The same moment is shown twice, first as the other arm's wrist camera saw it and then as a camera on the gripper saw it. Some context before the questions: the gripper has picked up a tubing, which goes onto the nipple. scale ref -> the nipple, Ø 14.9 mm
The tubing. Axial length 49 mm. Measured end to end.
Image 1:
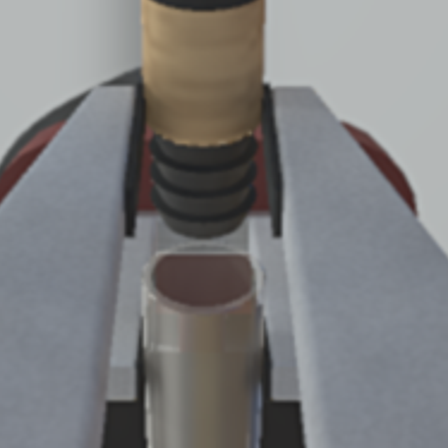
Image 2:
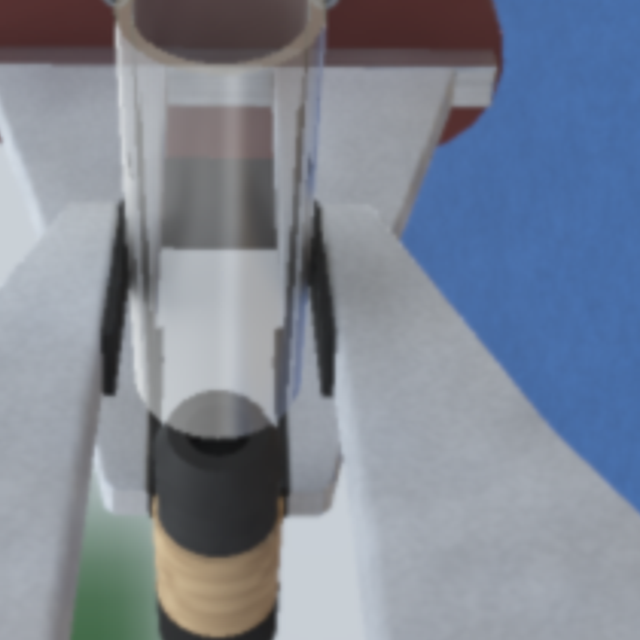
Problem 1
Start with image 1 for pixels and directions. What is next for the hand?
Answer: It's lined up and straight, so guide it straight on.
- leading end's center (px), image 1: (203, 274)
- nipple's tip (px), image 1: (203, 215)
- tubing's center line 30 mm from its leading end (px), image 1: (203, 421)
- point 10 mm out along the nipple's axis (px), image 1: (203, 272)
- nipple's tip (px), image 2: (218, 430)
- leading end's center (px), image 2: (218, 372)
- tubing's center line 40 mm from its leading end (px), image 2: (220, 88)
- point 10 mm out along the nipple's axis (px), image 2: (218, 375)
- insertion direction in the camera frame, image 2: [-0.02, 0.79, 0.61]
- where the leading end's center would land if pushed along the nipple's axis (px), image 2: (218, 430)
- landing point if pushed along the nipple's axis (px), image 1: (203, 215)
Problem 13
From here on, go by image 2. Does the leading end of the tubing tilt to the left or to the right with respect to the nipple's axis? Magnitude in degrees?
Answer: 0.0 deg
